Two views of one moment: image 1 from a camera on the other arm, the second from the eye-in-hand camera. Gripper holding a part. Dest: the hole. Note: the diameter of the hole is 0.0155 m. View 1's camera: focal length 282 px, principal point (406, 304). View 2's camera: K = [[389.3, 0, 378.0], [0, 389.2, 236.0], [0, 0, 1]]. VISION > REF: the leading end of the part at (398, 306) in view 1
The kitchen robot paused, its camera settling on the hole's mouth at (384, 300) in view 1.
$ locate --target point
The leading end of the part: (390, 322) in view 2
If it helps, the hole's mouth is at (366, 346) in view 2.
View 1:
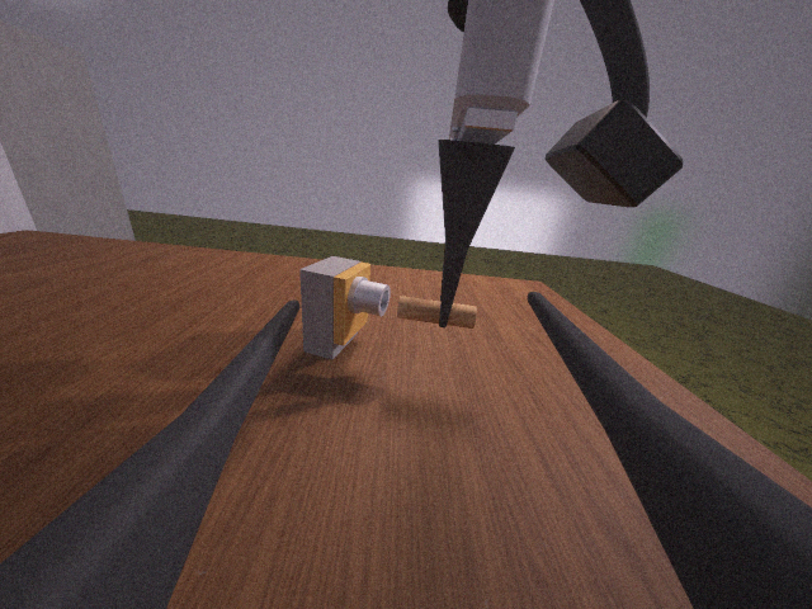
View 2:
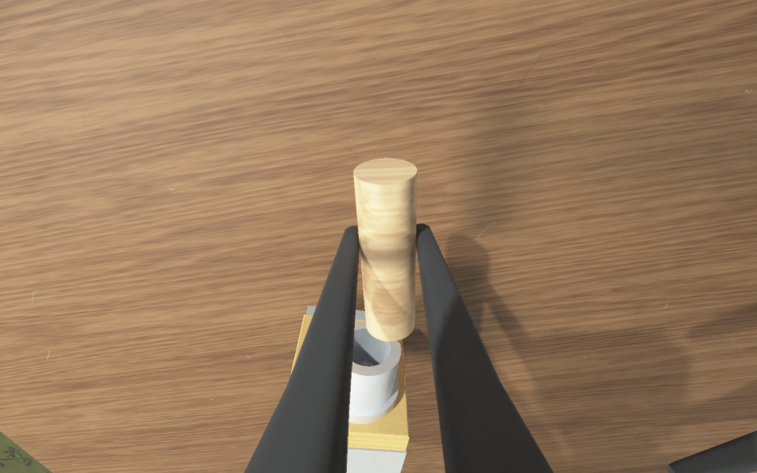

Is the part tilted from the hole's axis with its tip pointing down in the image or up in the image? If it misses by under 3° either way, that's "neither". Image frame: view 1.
Down
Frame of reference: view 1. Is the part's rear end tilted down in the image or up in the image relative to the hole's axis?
Up
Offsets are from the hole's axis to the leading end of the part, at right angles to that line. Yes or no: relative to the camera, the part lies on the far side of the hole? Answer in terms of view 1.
No
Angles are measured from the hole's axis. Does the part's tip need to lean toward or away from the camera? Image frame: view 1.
It needs to lean away from the camera.
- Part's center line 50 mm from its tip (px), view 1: (473, 317)
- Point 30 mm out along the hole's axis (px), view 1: (426, 309)
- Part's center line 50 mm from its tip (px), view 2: (385, 171)
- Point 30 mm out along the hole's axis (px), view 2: (378, 274)
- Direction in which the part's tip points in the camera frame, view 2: [0.04, 0.83, 0.55]
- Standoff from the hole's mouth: 12.3 mm
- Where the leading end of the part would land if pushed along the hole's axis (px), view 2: (385, 349)
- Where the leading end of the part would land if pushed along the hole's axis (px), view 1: (381, 303)
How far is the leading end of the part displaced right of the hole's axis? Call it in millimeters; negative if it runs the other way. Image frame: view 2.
6.0
